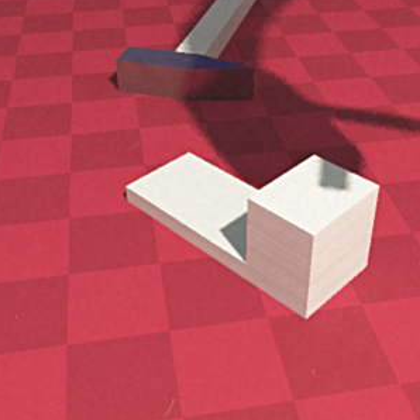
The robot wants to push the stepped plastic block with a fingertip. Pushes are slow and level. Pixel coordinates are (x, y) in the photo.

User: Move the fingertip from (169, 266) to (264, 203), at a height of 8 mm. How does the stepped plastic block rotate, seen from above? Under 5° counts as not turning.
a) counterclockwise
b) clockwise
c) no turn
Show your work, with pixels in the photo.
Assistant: In the photo, it goes mostly right.
The center of mass is at (275, 224). Projected to the push's height, it's at (274, 241).
The push's line passes above the center of mass.
Pushing right, above the center of mass, turns it clockwise.
Answer: b
